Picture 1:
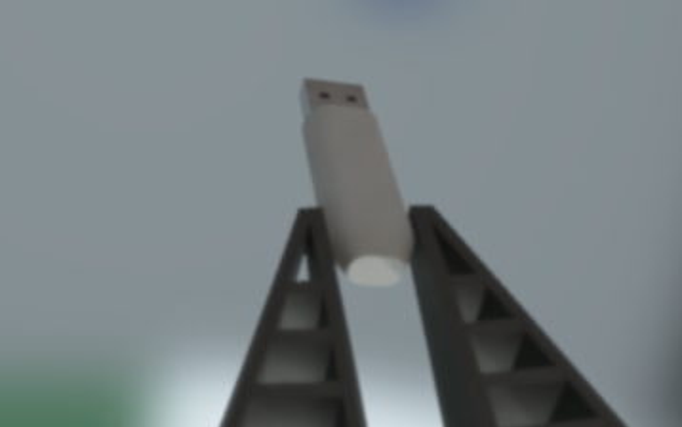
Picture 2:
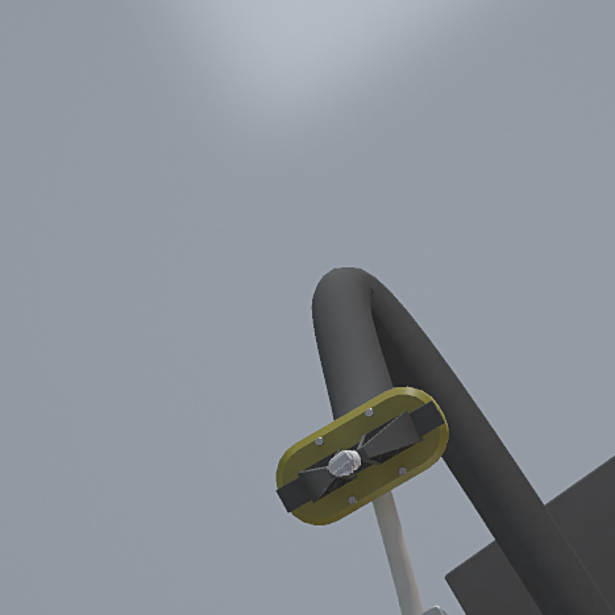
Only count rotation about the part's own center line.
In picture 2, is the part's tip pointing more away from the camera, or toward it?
toward
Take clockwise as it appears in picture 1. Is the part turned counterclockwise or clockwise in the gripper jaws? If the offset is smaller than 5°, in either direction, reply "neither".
clockwise
